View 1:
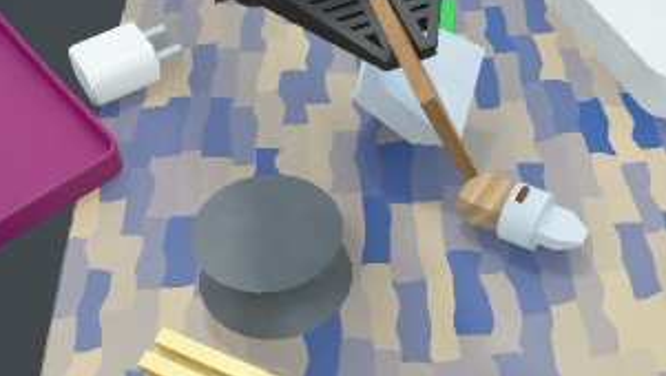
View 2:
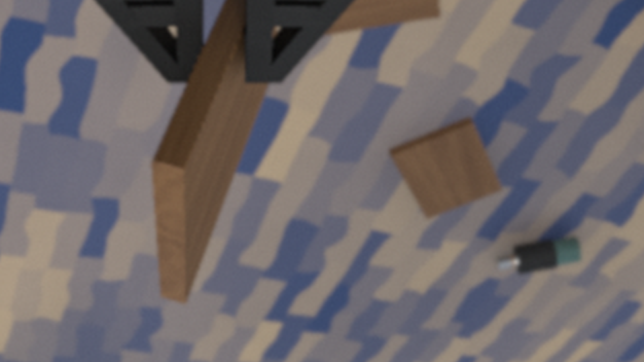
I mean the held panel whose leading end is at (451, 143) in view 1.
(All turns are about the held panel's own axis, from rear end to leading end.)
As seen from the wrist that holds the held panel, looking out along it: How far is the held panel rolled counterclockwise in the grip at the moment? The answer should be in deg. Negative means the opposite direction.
-18
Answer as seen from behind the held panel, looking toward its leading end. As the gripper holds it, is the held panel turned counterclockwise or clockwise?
clockwise
